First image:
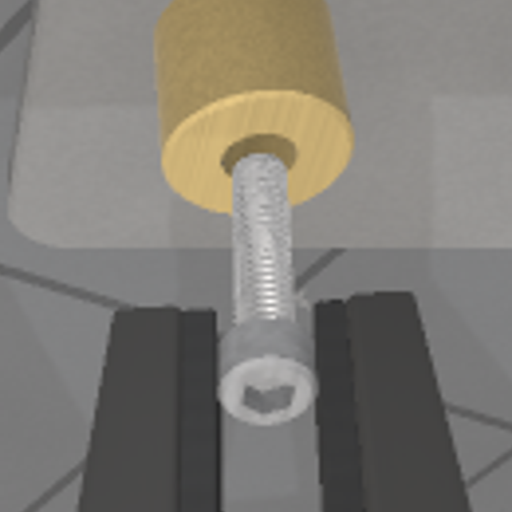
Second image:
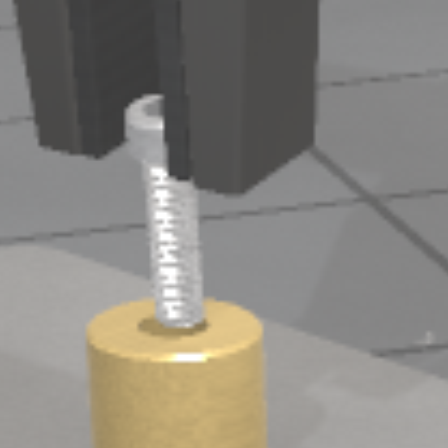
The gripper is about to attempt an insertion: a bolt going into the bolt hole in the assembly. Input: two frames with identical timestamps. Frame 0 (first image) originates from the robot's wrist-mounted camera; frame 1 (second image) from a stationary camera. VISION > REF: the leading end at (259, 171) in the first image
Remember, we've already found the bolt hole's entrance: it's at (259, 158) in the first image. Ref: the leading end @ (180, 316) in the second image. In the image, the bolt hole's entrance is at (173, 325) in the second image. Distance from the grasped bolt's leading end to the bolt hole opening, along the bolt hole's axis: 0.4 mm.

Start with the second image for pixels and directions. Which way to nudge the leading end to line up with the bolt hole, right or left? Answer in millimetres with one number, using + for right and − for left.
-0.6
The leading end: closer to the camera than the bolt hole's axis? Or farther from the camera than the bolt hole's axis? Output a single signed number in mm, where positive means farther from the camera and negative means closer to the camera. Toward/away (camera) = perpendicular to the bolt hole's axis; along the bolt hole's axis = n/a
0.7
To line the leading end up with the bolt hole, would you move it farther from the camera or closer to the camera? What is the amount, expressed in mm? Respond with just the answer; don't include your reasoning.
Closer, 0.7 mm
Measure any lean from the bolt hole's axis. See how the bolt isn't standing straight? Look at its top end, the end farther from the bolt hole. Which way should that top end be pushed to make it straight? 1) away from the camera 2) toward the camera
1
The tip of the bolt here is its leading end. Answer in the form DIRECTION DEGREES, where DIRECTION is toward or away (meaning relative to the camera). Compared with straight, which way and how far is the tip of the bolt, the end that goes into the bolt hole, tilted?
away 9
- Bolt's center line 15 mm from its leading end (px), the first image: (266, 345)
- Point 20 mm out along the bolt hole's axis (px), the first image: (293, 423)
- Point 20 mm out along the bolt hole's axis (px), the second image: (161, 87)
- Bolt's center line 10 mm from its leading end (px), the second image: (171, 207)
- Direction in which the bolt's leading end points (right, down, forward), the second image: [0.15, 0.92, 0.37]
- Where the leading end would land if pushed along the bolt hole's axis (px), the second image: (180, 322)
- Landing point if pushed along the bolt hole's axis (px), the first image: (258, 166)
